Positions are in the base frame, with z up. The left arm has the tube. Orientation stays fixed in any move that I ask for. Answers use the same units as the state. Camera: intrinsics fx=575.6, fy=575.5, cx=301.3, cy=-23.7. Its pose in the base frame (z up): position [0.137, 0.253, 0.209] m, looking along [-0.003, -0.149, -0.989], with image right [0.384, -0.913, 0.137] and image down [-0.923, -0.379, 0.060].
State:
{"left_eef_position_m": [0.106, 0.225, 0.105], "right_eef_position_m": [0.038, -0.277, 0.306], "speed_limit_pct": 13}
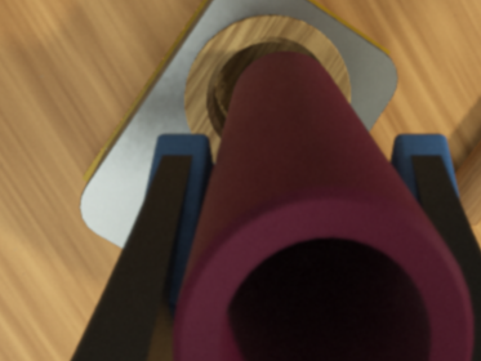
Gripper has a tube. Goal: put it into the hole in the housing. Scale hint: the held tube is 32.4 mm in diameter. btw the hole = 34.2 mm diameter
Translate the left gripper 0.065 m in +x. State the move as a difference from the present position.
[0.065, 0.000, 0.000]

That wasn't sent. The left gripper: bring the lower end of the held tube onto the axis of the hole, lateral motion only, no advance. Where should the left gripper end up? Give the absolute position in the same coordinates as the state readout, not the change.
[0.105, 0.230, 0.105]
